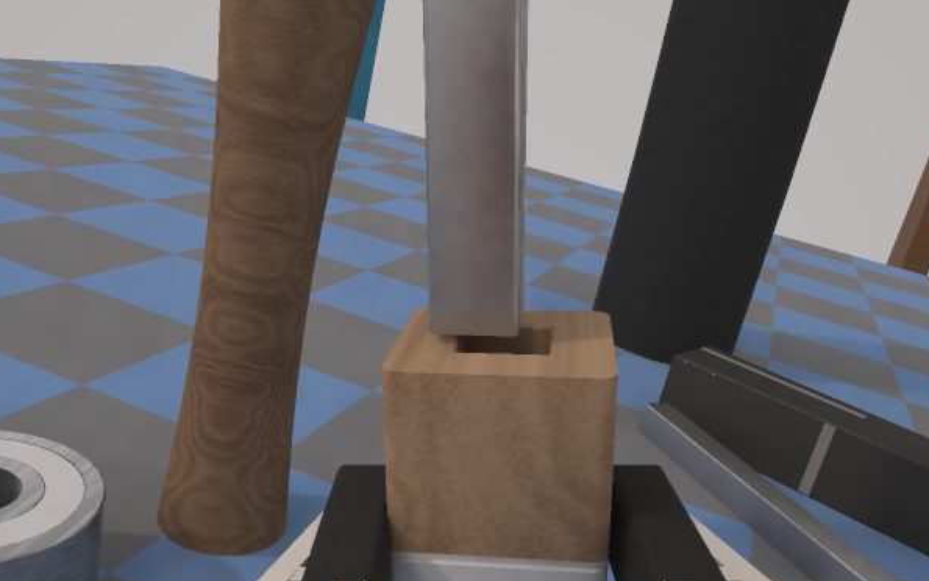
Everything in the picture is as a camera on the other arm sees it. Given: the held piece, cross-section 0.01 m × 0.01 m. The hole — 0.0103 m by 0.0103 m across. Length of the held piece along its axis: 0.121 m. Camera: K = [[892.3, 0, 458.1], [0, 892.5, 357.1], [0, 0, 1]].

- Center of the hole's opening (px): (505, 338)
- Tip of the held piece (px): (477, 322)
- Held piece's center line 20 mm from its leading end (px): (477, 146)
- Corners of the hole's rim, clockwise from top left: (465, 324), (551, 326), (549, 354), (454, 351)
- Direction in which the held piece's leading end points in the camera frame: [0.01, 0.95, 0.33]
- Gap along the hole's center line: 1.2 mm
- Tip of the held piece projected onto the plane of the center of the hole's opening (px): (477, 331)
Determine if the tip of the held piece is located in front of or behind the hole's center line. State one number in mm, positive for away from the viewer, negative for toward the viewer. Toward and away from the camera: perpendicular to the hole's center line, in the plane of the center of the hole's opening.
2.5
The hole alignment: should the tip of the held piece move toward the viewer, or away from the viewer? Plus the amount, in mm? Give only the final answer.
2.5 mm toward
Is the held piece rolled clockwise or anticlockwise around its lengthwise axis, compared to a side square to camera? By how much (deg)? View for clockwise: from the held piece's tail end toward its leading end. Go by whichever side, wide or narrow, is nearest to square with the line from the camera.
6.5° clockwise
